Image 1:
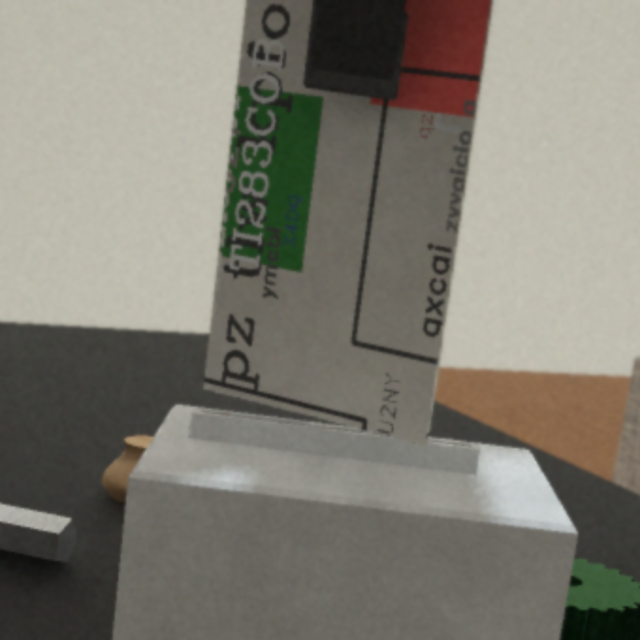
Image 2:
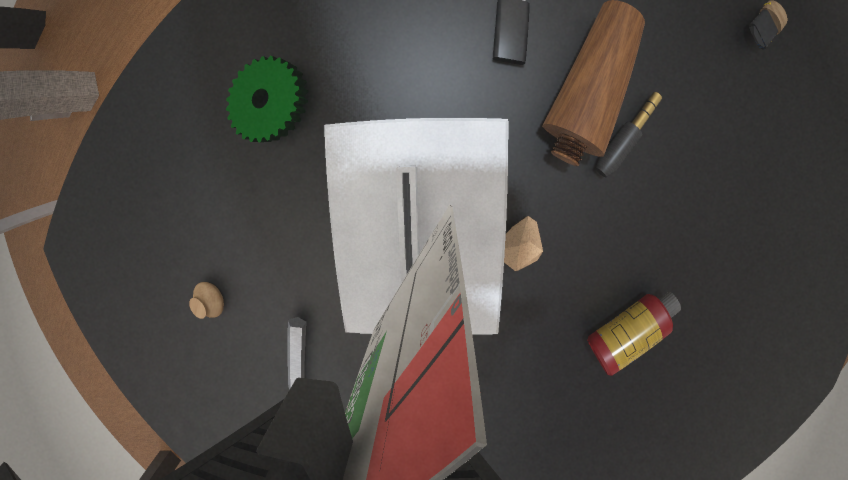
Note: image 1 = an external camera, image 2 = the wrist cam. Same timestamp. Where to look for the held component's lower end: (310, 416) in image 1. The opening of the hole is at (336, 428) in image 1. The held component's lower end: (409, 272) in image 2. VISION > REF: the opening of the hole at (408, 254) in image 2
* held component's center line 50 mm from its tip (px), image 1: (342, 168)
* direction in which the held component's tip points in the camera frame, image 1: [-0.14, 0.96, 0.22]
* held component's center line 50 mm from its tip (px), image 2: (385, 367)
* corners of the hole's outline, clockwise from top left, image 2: (402, 173), (409, 173), (415, 324), (409, 324)
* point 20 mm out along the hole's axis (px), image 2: (401, 278)
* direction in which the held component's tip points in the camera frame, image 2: [0.03, -0.31, 0.95]
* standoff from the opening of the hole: 1.8 mm
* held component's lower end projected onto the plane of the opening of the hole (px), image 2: (410, 270)
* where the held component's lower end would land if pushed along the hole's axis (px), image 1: (309, 424)
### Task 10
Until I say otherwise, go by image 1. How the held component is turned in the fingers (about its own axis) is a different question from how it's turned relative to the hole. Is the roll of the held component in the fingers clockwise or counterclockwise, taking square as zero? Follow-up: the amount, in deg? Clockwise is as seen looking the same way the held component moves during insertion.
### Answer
clockwise, 31°
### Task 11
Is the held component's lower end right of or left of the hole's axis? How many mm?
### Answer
left, 5.7 mm
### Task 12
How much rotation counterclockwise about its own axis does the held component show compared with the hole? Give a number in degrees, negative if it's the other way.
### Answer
-31
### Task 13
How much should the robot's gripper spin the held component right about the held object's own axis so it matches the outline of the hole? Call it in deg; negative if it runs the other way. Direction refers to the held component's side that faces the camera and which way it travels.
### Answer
31
